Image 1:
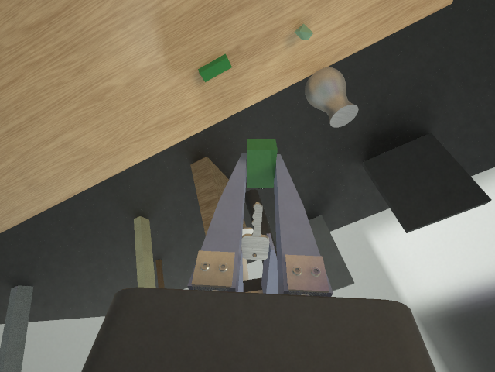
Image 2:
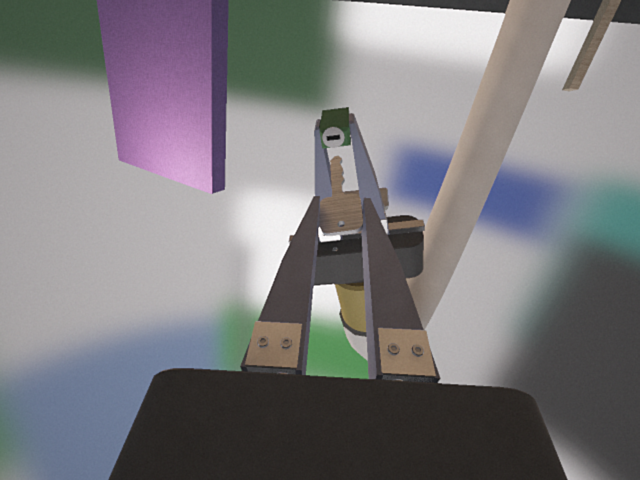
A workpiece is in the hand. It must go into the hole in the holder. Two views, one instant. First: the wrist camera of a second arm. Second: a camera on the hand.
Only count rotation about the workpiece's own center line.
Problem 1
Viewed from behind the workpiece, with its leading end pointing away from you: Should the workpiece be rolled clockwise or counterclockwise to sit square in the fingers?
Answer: Clockwise
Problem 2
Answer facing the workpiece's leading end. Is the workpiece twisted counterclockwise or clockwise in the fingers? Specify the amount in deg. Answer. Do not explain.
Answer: Clockwise, 12 degrees
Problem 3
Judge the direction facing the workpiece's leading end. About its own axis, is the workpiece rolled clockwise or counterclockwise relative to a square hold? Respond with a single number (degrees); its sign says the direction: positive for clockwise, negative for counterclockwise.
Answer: 12
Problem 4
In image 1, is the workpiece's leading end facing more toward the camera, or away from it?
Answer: Toward
